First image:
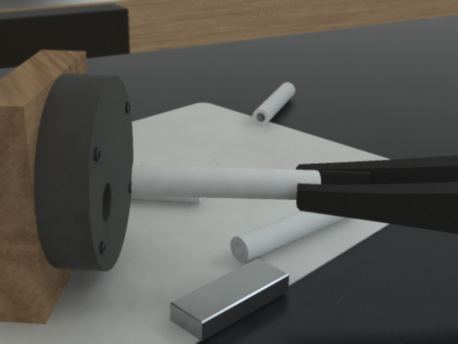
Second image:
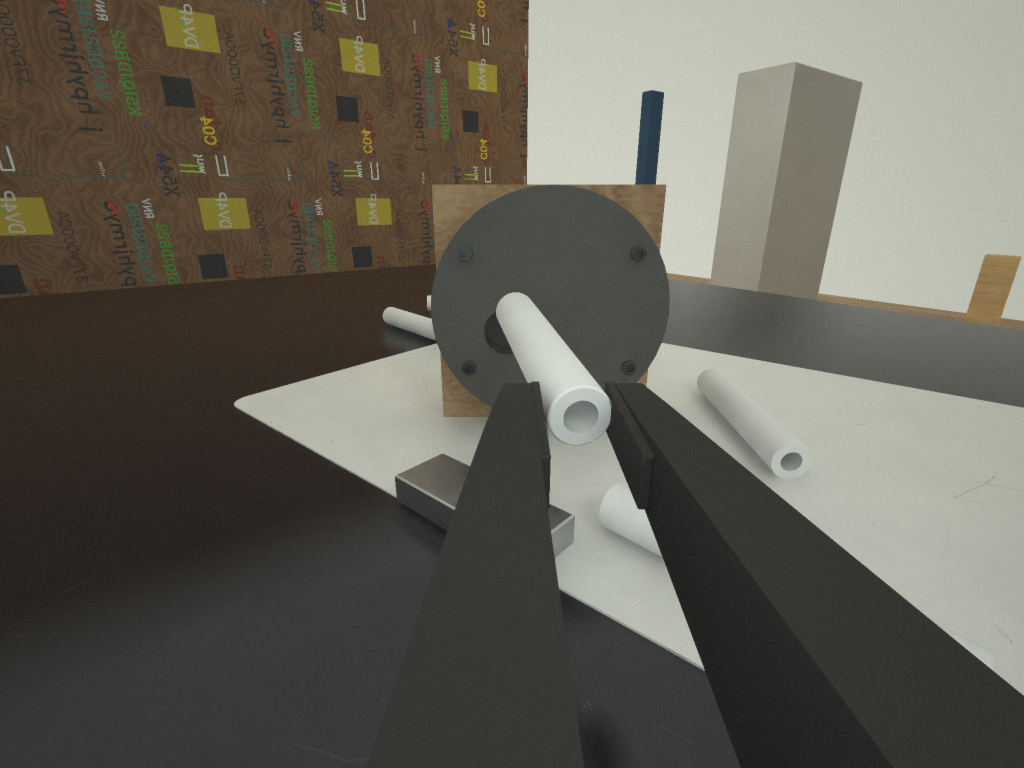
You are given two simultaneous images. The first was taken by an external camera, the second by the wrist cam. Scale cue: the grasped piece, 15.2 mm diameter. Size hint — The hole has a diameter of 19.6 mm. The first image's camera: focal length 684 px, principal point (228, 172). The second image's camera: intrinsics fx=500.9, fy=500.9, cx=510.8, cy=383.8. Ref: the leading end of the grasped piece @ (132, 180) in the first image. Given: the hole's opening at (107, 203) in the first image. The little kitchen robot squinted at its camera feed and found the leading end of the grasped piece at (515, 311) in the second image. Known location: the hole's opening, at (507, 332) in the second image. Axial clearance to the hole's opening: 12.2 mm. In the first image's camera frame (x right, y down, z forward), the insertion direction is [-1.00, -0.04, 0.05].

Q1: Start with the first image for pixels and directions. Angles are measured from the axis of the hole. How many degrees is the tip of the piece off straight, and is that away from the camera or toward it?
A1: 9°, toward the camera
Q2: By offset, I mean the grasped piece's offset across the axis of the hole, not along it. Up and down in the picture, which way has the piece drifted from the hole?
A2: Up
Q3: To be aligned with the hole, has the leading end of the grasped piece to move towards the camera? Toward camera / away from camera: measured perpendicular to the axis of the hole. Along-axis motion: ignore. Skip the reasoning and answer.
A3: no
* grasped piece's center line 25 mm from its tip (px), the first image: (183, 181)
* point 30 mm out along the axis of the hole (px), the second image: (506, 352)
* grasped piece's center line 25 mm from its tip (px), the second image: (526, 329)
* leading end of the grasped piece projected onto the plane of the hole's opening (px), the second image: (515, 305)
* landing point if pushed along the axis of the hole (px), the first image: (107, 179)
